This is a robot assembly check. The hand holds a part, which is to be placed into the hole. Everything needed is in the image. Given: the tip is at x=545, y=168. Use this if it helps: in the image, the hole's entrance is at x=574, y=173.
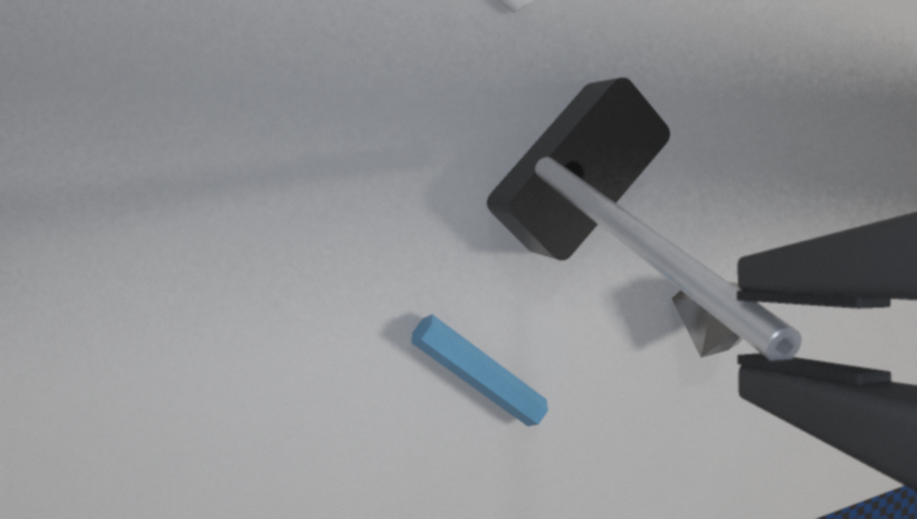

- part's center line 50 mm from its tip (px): x=611, y=216
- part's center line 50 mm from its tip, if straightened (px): x=628, y=171
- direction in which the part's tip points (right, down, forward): [-0.25, -0.37, 0.89]
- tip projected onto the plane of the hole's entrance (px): x=536, y=167
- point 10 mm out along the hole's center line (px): x=588, y=174

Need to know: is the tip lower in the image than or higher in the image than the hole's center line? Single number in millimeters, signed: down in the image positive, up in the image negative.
-1.3

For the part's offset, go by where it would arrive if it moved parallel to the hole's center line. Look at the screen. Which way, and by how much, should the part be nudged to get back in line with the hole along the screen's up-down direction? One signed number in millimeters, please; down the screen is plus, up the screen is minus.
+1.3 mm

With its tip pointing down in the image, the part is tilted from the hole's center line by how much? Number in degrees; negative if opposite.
-14

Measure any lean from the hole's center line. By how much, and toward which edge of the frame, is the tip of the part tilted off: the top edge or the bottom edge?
14° toward the top edge

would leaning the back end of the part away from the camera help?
yes

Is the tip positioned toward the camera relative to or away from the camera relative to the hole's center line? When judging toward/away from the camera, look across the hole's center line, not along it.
toward

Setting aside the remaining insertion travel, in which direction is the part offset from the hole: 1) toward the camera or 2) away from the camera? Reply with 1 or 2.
1
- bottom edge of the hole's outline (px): x=573, y=185
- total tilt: 15 degrees
